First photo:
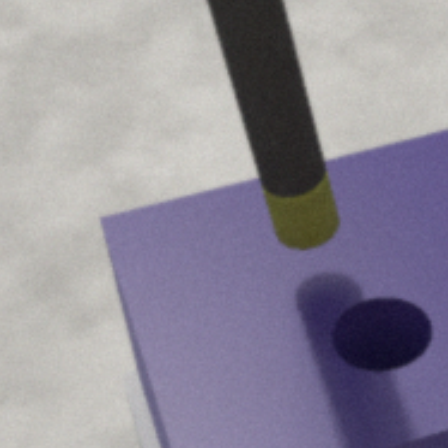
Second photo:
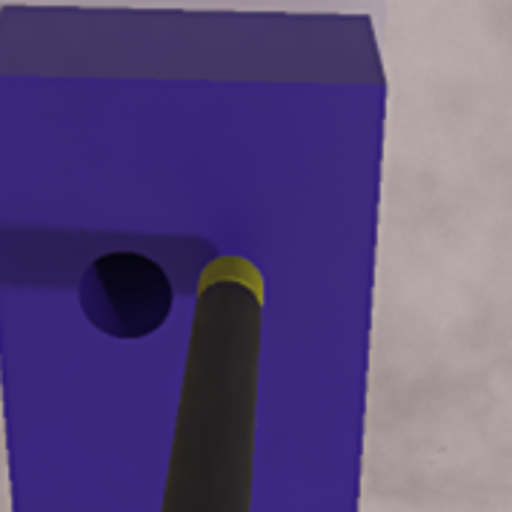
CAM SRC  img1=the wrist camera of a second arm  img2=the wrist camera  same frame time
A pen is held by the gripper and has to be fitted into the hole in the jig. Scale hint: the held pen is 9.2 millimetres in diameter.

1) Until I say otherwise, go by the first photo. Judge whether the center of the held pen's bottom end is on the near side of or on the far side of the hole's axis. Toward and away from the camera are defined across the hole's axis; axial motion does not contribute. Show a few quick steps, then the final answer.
The first photo: leading end at x=308, y=229, hole at x=382, y=333
The second photo: leading end at x=231, y=284, hole at x=125, y=295
Let g be the gap along the axis, d the offset away from the first photo's camera, and s the offset to the right in the first photo
s ≈ -8.2 mm
In the first photo it looks 15.5 mm out along the axis: 0.68 g + 0.73 d + 0.02 s = 15.5
In the second photo it looks 14.6 mm across the axis (right is positive): 1.0 d - 0.03 s = 14.6
Solving: g = 7.6 mm, d = 14.4 mm
Final answer: far side
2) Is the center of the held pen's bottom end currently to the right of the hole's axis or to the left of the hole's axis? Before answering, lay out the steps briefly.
Leading end at x=308, y=229, hole at x=382, y=333
Gap along the axis ≈ 7.6 mm
Pushed straight in, it lands at x=314, y=268
Its miss has a component of 58.9 px left
Scale that way ≈ 7.19 px/mm
Offset = 58.9 / 7.19 = 8.2 mm
Final answer: left
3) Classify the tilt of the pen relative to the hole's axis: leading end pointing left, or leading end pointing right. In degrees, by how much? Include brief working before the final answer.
Leading end at x=308, y=229
30 mm back along its center line: x=265, y=73
If it were straight, that would be at x=283, y=63
The difference has a component of 19.4 px left
At about 7.84 px/mm, that's 19.4 / 7.84 = 2.5 mm
Its tail end leans asin(2.5 / 30) = 5° that way, so its leading end points right
Final answer: right, 5°
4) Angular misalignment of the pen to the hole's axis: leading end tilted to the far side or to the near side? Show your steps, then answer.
Leading end at x=308, y=229
30 mm back along its center line: x=265, y=73
If it were straight, that would be at x=283, y=63
The difference has a component of 7.4 px to the near side
At about 5.01 px/mm, that's 7.4 / 5.01 = 1.5 mm
Its tail end leans asin(1.5 / 30) = 3° that way, so its leading end points to the far side
Final answer: far side
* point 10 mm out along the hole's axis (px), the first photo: x=376, y=283
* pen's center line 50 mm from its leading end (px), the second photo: x=215, y=425
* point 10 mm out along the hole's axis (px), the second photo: x=121, y=324
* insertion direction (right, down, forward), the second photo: [-0.03, -0.60, 0.80]
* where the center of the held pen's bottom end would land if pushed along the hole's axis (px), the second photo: x=231, y=263
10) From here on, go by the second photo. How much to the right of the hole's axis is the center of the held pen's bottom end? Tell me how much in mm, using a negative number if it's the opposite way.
15.1
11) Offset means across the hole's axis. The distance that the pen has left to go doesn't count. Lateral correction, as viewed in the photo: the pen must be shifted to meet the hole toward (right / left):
Left
